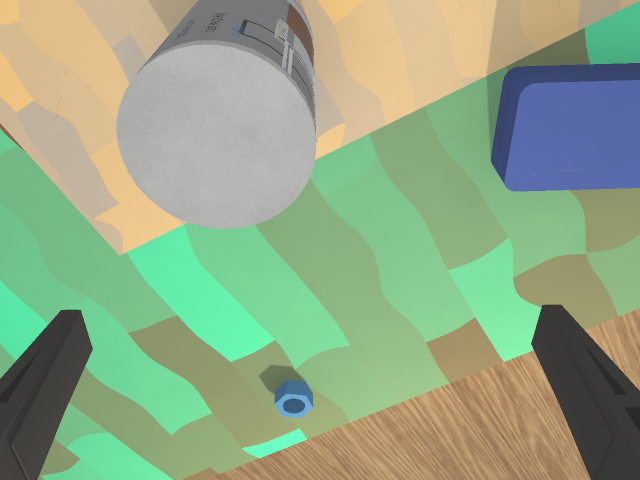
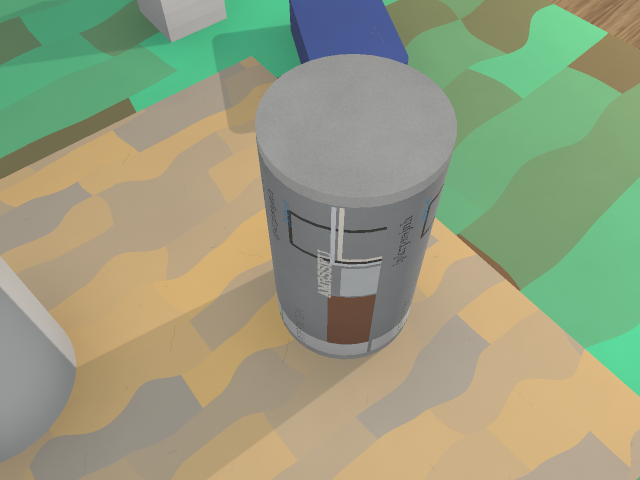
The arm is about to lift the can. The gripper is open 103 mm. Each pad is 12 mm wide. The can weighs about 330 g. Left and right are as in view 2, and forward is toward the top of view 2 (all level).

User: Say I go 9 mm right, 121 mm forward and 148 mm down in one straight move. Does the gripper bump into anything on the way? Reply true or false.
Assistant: false
